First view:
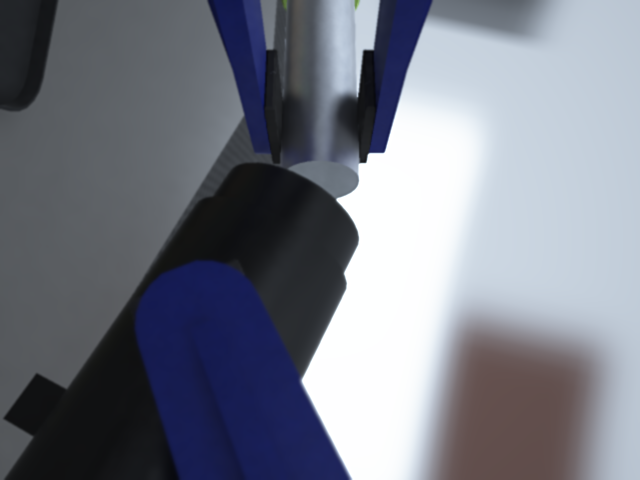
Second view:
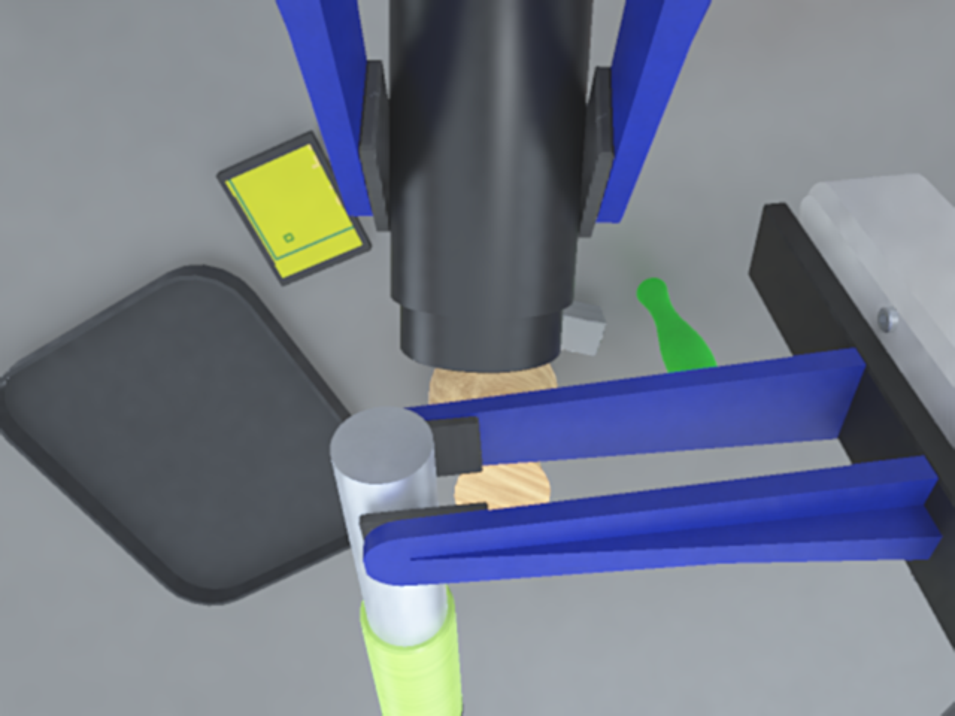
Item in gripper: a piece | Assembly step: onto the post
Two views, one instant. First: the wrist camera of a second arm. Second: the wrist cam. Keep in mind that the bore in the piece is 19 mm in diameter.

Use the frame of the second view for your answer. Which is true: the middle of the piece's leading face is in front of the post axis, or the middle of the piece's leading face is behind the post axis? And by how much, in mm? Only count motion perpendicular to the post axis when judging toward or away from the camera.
4.2 mm behind

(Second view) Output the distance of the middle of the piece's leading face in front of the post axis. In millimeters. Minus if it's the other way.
-4.2

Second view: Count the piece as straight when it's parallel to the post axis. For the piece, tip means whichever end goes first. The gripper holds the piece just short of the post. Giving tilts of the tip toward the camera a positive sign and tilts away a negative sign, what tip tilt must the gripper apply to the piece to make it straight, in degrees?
-25°

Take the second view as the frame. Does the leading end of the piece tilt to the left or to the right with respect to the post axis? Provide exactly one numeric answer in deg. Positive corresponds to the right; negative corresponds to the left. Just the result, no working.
-5

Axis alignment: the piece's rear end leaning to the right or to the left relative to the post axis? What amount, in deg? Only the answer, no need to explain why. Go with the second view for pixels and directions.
5 deg right
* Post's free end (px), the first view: (319, 182)
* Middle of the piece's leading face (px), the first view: (292, 212)
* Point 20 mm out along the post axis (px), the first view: (319, 267)
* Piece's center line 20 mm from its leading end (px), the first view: (236, 308)
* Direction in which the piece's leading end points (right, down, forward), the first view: [0.43, -0.79, 0.43]
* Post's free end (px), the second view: (381, 443)
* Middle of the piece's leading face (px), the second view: (480, 348)
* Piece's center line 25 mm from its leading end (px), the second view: (485, 192)
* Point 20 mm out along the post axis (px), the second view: (368, 358)
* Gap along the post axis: 16.2 mm
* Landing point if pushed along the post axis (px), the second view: (481, 416)
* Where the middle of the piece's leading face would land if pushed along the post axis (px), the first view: (294, 135)
